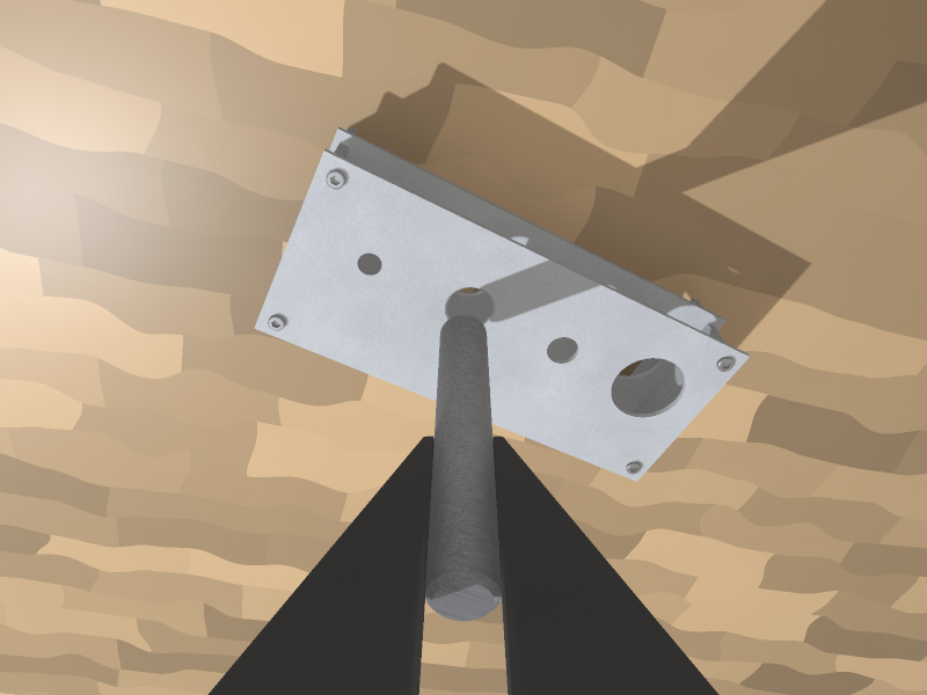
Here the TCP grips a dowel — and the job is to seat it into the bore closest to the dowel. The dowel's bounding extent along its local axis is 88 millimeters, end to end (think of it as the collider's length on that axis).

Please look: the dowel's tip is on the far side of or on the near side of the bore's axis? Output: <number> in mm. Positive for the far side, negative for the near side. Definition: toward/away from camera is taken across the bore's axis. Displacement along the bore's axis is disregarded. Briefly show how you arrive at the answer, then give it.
Tip at (463, 333), bore at (470, 309)
Gap along the axis ≈ 10.7 mm
Pushed straight in, it lands at (463, 314)
Its miss has a component of 5.1 px to the far side
Scale that way ≈ 2.9 px/mm
Offset = 5.1 / 2.9 = 1.8 mm
So: +1.8
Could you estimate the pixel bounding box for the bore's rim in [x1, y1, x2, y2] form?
[446, 288, 493, 329]
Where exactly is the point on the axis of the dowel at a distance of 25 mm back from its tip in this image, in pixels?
(463, 384)
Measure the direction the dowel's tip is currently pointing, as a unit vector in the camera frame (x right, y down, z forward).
[0.00, -0.54, 0.84]
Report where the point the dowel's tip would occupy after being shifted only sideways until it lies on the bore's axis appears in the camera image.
(470, 327)
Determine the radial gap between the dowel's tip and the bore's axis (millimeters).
2.7
